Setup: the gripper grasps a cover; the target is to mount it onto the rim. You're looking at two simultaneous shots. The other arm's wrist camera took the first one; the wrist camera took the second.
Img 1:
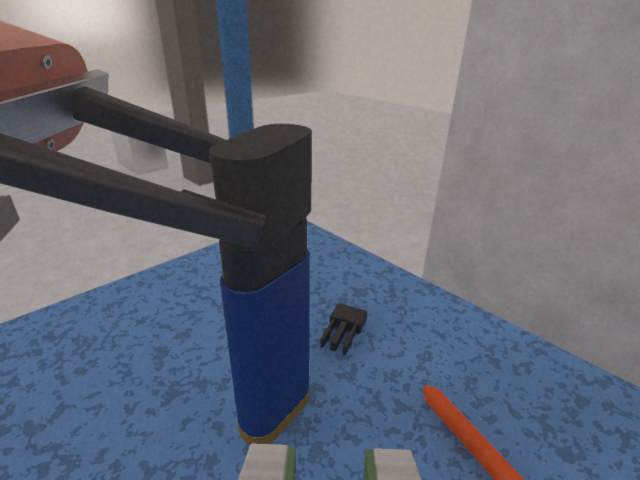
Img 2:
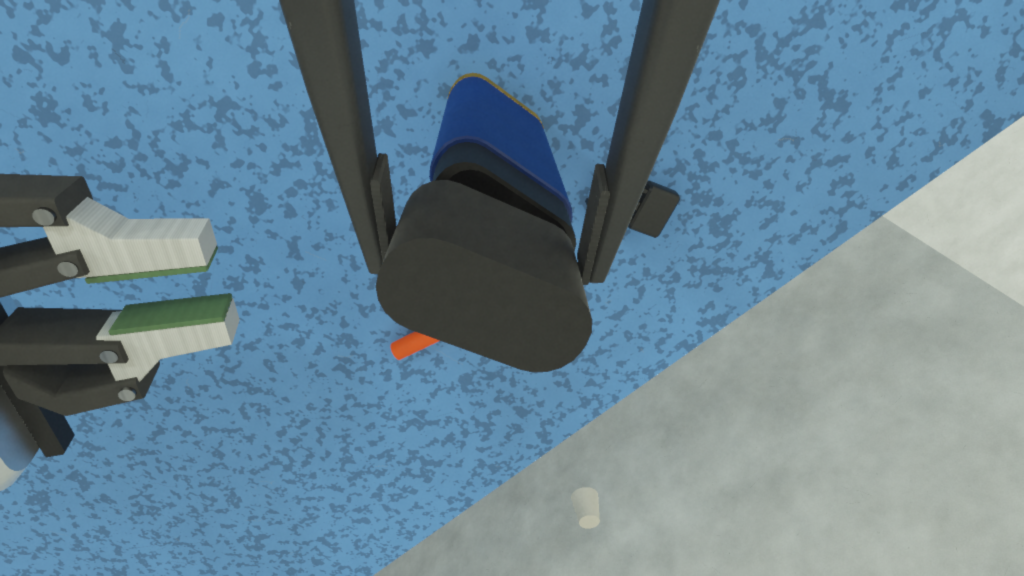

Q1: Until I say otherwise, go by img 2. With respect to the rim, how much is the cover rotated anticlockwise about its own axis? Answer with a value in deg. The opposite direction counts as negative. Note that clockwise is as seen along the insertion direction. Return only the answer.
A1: 10
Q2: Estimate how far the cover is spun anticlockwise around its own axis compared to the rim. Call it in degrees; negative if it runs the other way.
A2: 10
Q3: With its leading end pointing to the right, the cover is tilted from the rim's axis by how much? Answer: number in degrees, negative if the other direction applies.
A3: 1
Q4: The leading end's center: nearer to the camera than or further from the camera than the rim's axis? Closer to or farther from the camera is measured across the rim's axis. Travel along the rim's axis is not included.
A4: further
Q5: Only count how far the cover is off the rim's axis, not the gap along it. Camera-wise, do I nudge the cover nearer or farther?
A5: nearer
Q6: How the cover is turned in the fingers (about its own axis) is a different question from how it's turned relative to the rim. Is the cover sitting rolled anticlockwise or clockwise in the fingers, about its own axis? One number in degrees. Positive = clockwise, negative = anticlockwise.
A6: 22
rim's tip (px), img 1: (265, 228)
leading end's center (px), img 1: (269, 221)
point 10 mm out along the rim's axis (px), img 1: (264, 206)
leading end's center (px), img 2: (489, 240)
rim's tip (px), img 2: (504, 223)
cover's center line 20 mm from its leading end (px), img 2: (487, 279)
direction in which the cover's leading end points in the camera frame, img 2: [-0.01, -0.50, 0.86]
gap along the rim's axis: 5.3 mm
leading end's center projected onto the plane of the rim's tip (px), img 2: (489, 231)
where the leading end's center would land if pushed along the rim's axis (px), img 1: (270, 233)
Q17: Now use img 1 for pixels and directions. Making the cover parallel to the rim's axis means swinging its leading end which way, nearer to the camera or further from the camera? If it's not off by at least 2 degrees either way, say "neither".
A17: neither
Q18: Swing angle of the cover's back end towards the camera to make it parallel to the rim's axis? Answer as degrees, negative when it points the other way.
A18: -1
